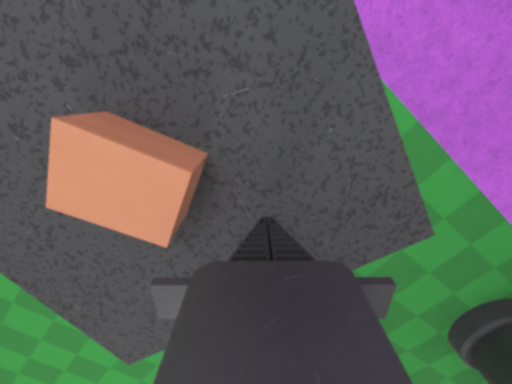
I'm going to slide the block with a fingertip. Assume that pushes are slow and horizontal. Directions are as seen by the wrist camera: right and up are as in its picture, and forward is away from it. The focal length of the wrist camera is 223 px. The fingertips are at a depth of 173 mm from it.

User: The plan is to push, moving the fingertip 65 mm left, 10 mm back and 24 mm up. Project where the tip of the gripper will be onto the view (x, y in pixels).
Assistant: [178, 193]

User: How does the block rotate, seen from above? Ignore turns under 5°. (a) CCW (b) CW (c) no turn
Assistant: c
